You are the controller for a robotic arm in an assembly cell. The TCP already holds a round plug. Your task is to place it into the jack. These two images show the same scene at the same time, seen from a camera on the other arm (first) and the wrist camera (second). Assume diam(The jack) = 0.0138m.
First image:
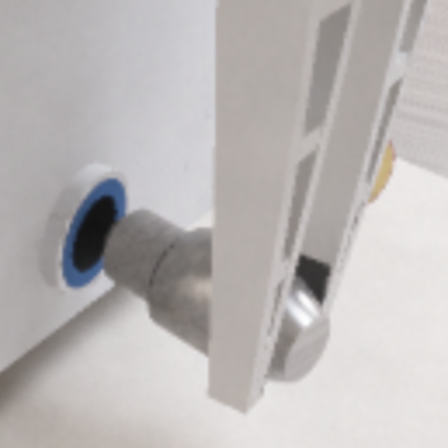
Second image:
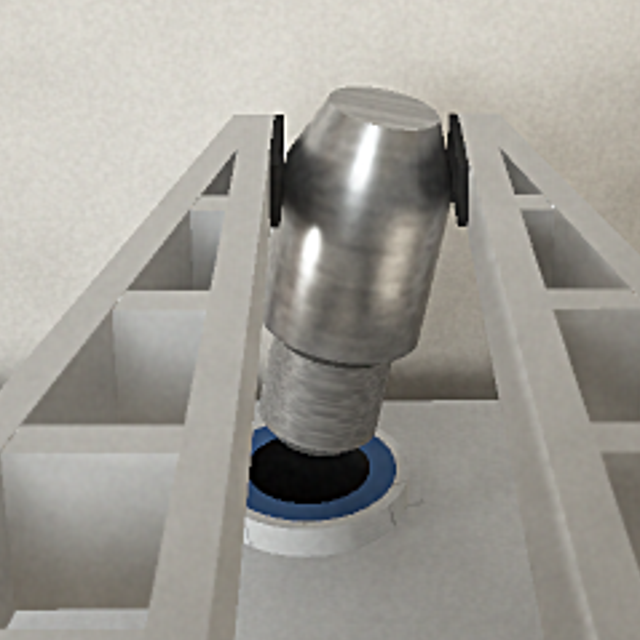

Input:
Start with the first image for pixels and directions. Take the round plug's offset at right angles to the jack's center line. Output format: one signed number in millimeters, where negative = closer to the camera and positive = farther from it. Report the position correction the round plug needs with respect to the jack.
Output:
1

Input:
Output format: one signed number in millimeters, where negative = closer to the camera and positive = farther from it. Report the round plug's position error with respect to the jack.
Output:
-1

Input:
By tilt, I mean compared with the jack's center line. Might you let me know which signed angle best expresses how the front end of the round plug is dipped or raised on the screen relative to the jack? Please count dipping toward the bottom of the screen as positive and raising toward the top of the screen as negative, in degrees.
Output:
-6°

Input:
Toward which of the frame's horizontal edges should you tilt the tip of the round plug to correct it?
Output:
Toward the bottom edge

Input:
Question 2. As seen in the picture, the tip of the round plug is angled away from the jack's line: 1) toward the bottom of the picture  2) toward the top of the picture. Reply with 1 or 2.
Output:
2

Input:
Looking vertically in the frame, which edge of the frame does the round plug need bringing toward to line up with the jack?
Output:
The bottom edge

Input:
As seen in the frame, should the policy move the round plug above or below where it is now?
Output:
Below

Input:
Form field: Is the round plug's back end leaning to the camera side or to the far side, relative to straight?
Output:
The back end leans 9° to the camera side.

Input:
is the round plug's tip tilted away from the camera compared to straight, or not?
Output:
yes

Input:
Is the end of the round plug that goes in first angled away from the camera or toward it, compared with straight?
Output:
away
